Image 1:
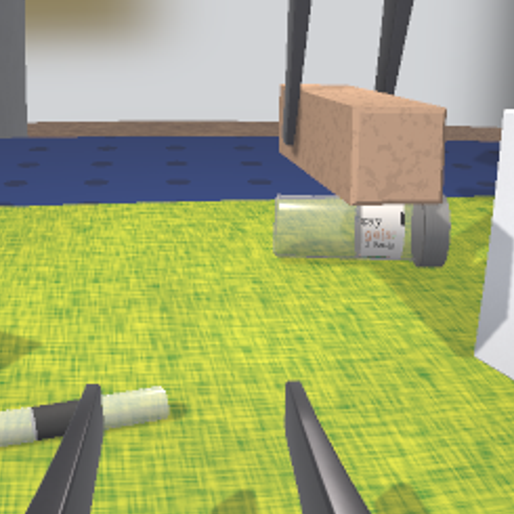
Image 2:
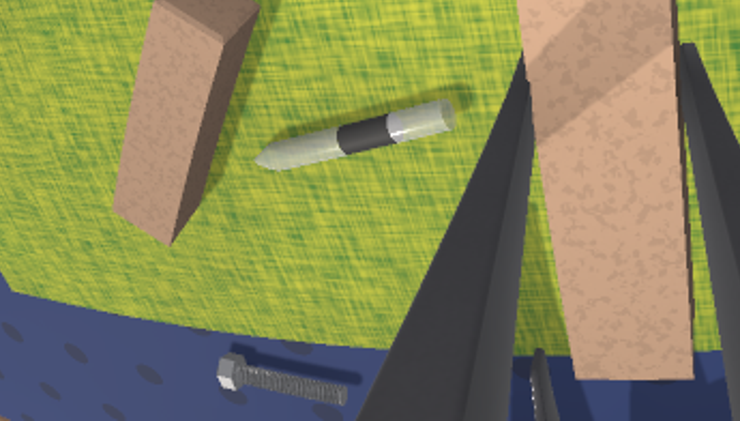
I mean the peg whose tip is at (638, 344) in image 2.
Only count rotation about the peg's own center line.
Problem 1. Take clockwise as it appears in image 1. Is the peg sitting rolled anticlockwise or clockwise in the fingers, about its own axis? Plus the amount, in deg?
6° anticlockwise

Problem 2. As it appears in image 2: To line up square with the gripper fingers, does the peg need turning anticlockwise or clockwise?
anticlockwise
